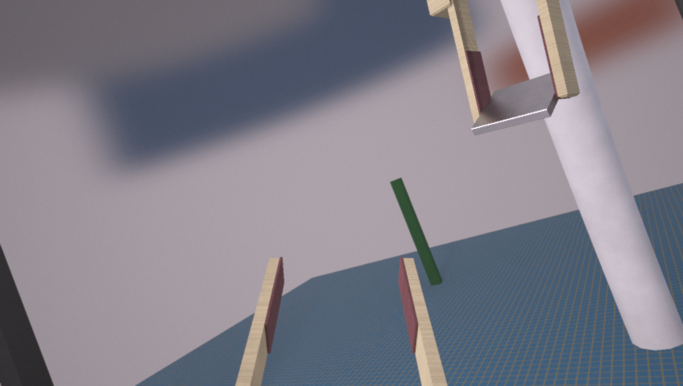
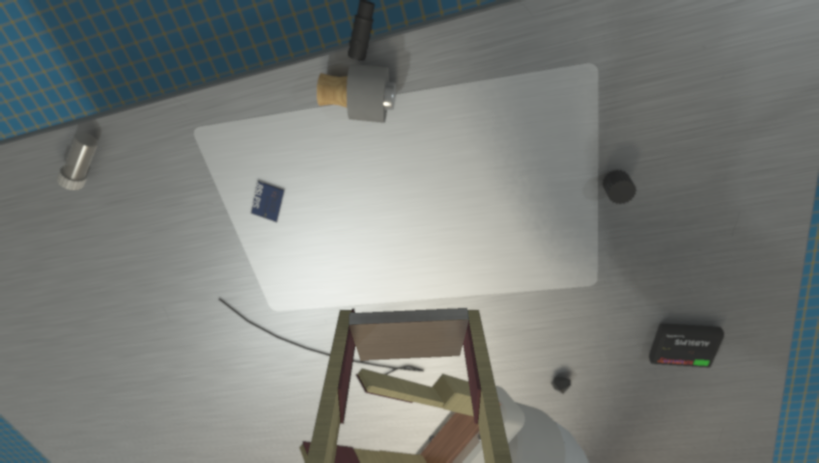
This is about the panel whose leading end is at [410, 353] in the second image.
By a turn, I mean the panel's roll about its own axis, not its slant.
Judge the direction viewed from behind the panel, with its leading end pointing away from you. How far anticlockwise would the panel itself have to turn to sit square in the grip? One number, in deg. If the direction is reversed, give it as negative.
-2

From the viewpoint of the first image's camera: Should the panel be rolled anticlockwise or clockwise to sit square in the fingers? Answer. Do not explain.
Anticlockwise

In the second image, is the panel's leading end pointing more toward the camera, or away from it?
Away

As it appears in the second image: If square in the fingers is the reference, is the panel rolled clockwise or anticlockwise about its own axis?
Anticlockwise

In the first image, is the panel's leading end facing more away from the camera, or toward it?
Toward
